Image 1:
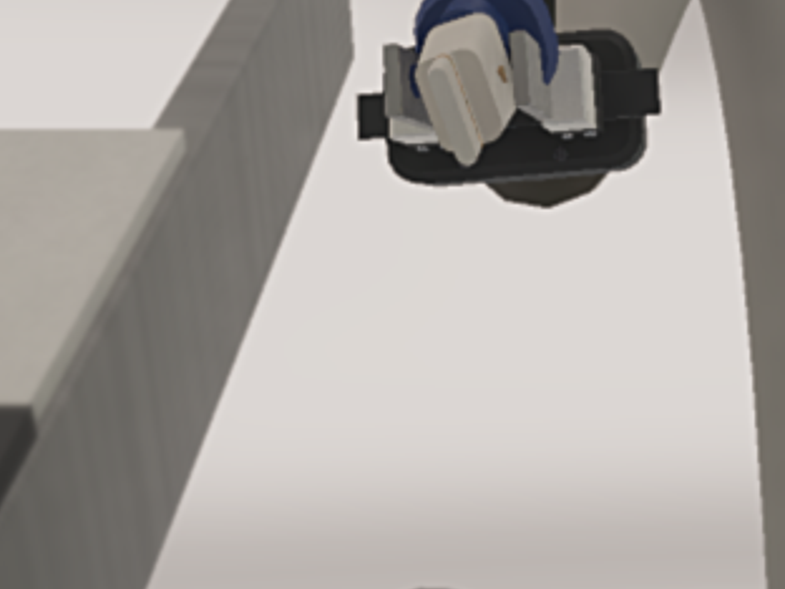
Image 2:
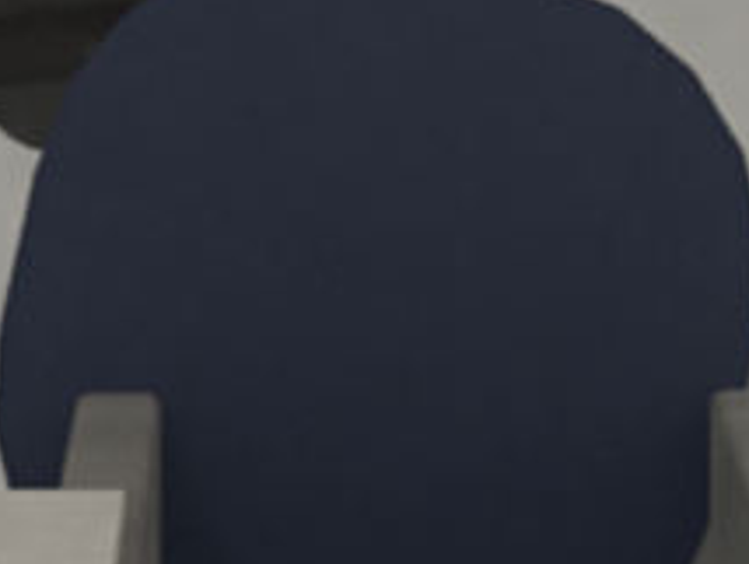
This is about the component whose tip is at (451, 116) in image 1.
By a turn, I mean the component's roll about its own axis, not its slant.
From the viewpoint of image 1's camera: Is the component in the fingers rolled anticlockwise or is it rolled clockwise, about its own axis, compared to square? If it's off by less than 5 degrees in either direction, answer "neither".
anticlockwise
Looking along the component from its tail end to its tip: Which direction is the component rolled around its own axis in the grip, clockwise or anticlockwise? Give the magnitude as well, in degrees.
13 degrees clockwise
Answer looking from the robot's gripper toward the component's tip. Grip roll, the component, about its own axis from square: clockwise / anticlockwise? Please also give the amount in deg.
13 degrees clockwise
